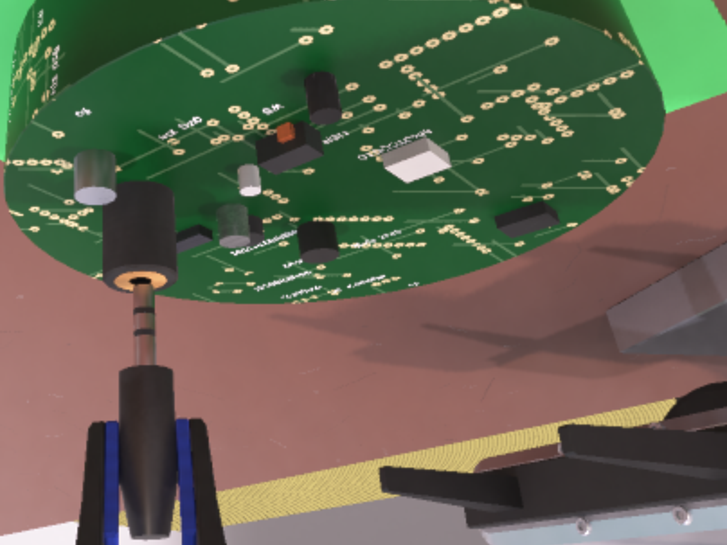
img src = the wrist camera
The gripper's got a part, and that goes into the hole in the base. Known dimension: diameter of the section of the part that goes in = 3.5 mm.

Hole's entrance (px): (140, 280)
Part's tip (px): (143, 284)
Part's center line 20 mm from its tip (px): (146, 414)
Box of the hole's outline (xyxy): [128, 276, 152, 285]
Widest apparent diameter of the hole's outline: 23 px
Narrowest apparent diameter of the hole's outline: 8 px
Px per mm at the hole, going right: 6.1

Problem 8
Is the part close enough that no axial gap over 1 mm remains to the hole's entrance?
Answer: Yes
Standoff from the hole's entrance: 0.1 mm
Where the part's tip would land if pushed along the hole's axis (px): (143, 283)

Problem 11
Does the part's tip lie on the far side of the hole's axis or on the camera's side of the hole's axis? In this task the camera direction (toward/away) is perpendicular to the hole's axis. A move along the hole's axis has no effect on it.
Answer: Far side

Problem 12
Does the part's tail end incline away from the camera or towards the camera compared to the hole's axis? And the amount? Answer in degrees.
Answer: 0°
